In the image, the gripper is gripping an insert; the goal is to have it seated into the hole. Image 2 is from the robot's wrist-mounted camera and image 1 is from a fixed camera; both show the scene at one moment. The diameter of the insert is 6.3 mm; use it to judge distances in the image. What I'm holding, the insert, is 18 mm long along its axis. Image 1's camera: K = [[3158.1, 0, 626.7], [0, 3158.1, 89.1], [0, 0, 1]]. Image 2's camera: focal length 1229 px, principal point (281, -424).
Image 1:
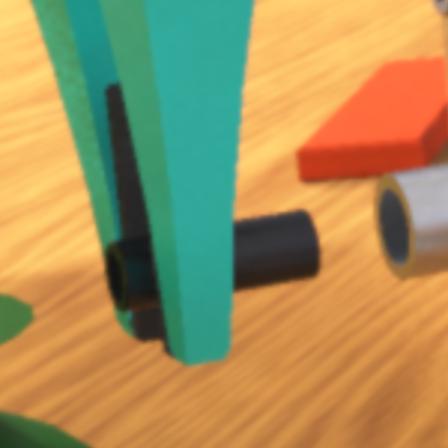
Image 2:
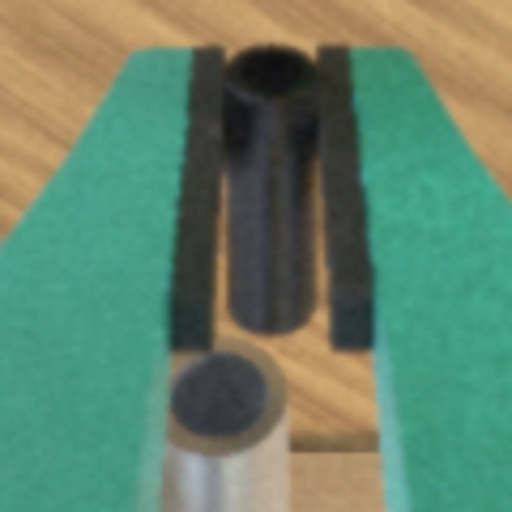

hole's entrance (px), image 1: (394, 227)
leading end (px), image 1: (308, 243)
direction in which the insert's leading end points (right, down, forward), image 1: [0.89, -0.14, 0.43]
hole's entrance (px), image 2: (218, 393)
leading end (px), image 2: (271, 299)
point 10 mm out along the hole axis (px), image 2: (216, 270)
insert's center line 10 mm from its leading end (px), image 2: (271, 173)
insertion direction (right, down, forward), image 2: [0.00, 0.98, 0.22]
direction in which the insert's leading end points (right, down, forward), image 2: [0.00, 0.98, 0.22]
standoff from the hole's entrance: 6.9 mm
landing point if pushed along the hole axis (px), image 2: (272, 382)
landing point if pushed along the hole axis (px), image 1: (379, 231)
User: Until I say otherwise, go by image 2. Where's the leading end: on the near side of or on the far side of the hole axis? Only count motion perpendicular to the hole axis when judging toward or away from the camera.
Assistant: far side
